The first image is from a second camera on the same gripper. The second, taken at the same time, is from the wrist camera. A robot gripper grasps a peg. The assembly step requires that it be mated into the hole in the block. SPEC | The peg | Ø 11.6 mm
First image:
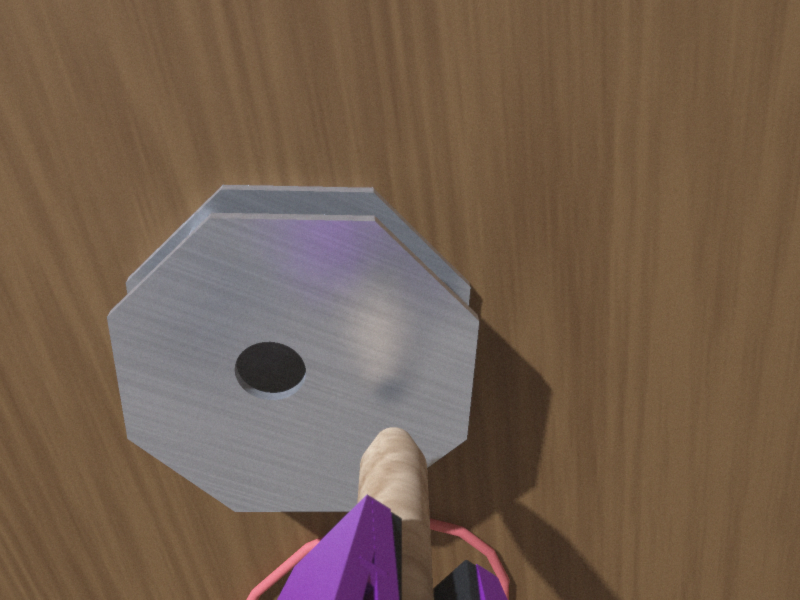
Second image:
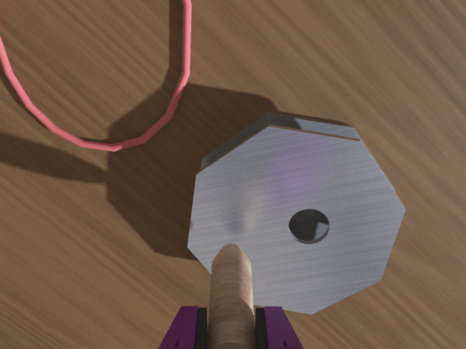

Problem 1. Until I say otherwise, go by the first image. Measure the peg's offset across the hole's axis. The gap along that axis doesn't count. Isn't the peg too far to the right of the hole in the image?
Yes
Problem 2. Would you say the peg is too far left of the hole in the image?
No
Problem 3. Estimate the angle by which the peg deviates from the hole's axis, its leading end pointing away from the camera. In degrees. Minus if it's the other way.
4
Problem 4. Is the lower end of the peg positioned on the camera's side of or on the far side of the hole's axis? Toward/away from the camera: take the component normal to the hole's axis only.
Far side
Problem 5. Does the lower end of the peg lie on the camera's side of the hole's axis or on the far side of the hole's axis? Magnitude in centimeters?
Far side, 0.89 cm
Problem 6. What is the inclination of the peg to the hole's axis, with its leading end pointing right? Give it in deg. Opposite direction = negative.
3
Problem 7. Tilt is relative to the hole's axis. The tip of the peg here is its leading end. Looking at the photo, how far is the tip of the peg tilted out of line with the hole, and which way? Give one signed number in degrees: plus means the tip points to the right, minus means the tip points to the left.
3°
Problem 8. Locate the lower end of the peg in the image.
(393, 442)
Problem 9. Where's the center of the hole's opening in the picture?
(270, 371)
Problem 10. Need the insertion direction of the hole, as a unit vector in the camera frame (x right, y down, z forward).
[-0.05, -0.49, 0.87]
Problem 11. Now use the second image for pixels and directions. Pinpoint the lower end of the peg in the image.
(231, 252)
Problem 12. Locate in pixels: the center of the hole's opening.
(308, 226)
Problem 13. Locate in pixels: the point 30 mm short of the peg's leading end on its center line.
(231, 323)
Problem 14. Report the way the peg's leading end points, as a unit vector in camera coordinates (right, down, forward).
[0.00, -0.43, 0.90]
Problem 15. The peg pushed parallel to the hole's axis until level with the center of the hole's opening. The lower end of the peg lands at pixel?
(233, 238)
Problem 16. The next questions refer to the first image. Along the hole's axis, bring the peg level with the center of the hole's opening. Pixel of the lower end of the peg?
(392, 415)
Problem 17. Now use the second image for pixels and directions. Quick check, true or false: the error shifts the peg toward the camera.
False
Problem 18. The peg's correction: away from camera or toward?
Toward the camera.
